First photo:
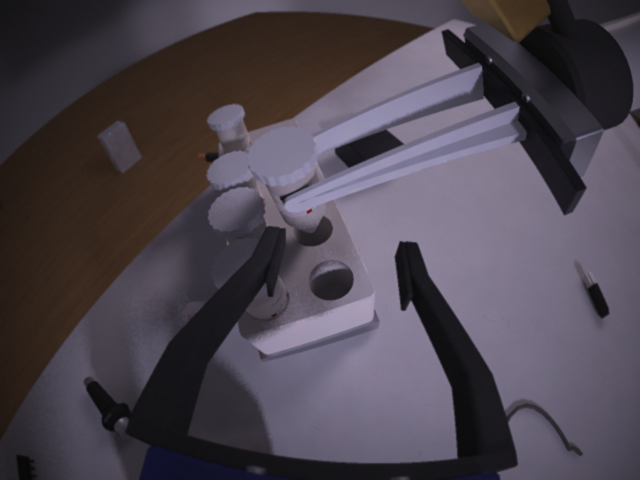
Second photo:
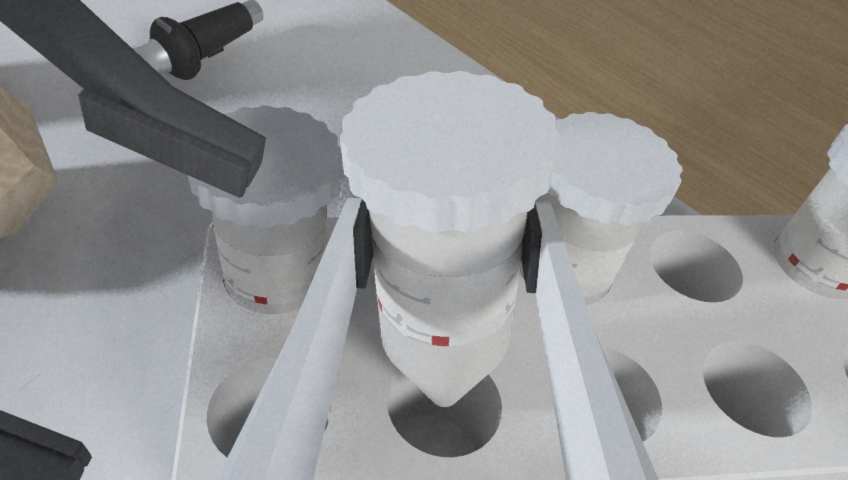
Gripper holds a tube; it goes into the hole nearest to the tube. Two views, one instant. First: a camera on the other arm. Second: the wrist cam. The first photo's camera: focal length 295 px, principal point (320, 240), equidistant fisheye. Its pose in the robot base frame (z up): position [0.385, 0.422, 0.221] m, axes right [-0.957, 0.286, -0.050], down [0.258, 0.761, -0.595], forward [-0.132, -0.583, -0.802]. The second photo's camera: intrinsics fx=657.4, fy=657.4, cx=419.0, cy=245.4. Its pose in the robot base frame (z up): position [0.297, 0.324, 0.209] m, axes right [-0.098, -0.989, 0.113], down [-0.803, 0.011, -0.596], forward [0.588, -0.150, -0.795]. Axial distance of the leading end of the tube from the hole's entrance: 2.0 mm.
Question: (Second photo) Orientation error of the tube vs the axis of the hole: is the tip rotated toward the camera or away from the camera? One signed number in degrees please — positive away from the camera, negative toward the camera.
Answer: -1
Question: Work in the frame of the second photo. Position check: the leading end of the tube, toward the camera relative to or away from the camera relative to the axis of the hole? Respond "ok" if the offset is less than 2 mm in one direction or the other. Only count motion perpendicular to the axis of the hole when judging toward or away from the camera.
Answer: ok
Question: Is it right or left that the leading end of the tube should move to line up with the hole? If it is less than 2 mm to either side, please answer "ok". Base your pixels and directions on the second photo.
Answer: ok
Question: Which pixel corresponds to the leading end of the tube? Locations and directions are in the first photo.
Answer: (310, 228)
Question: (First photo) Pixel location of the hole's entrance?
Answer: (312, 229)
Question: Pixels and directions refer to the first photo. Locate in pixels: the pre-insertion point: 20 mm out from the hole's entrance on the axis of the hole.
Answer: (307, 211)
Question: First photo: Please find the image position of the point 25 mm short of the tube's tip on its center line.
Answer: (303, 209)
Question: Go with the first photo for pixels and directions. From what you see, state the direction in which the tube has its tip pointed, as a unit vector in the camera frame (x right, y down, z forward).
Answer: [0.17, 0.46, 0.87]
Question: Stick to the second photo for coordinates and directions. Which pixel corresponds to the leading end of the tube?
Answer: (444, 394)
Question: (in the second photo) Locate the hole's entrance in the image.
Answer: (444, 401)
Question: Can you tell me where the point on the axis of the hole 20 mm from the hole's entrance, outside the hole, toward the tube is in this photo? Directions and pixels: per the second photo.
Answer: (456, 358)
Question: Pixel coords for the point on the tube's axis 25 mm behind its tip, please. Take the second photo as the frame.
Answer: (445, 331)
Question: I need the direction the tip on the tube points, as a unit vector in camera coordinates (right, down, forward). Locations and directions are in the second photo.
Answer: [0.02, 0.71, 0.71]
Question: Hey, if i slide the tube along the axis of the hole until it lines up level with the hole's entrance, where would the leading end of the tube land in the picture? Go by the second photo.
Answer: (443, 398)
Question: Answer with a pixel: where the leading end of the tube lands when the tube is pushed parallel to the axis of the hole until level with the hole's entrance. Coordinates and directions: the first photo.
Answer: (311, 230)
